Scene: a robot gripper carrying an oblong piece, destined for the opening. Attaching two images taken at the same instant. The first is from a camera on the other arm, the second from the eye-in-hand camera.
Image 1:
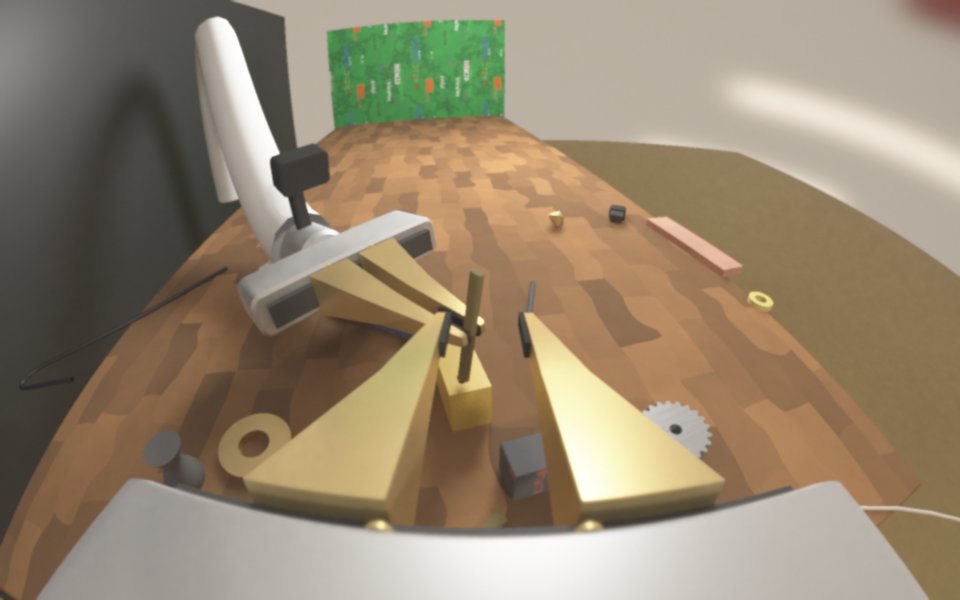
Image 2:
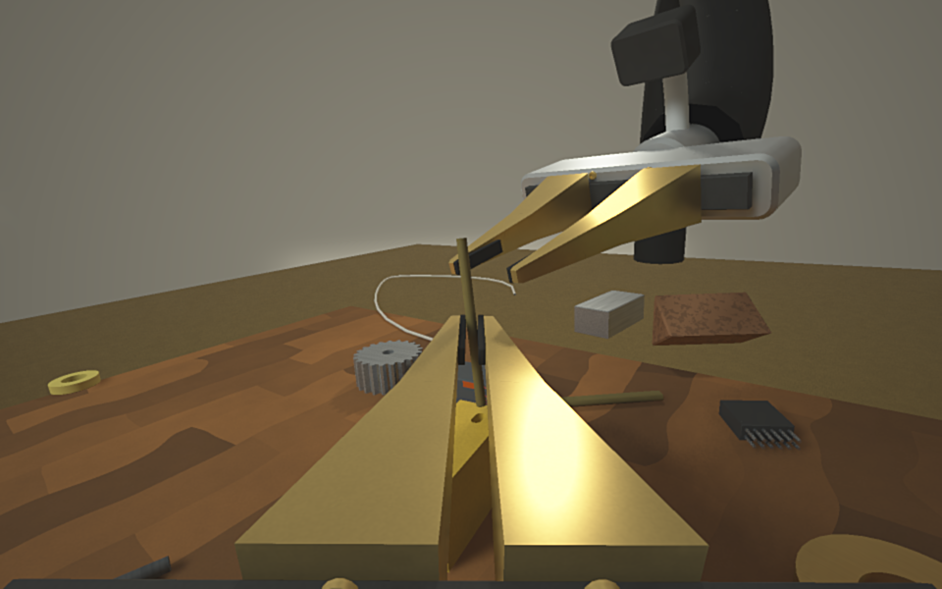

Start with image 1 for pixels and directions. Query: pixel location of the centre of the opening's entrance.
(461, 379)
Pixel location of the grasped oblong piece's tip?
(463, 378)
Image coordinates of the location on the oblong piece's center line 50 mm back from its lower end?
(473, 301)
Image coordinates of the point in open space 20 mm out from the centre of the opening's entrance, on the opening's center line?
(459, 351)
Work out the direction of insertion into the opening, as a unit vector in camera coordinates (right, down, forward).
[0.01, 0.85, 0.53]
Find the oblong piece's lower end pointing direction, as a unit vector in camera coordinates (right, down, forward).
[-0.12, 0.83, 0.55]
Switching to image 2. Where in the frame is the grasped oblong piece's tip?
(481, 403)
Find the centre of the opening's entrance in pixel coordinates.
(478, 417)
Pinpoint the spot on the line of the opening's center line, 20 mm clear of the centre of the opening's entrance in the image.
(475, 370)
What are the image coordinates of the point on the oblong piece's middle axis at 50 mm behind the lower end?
(466, 279)
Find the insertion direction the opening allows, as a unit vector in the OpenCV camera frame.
[0.05, 0.97, 0.24]
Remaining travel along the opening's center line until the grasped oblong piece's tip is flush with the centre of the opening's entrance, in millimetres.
4 mm
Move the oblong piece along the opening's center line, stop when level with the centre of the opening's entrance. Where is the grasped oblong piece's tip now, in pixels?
(481, 413)
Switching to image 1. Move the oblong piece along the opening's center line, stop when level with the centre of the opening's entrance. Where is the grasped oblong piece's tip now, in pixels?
(463, 383)
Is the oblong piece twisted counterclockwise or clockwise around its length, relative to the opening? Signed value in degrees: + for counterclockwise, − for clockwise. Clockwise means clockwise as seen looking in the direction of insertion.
28
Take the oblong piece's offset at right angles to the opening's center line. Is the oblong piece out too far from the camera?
No
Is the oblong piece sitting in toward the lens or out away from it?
in
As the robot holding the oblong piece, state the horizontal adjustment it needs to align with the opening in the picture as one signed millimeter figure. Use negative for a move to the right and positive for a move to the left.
+1 mm
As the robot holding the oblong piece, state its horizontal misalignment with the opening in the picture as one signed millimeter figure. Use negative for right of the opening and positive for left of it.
-1 mm
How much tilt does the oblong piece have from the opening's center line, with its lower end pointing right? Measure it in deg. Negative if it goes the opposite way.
-7
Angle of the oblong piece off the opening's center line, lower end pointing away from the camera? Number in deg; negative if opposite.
2
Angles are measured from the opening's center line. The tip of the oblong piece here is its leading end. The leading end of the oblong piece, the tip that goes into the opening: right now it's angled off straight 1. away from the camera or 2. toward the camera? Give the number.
1
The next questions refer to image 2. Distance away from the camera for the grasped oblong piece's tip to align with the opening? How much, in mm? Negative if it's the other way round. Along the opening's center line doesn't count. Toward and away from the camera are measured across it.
-4
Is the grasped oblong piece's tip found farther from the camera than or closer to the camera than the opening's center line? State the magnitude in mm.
Farther, 4 mm
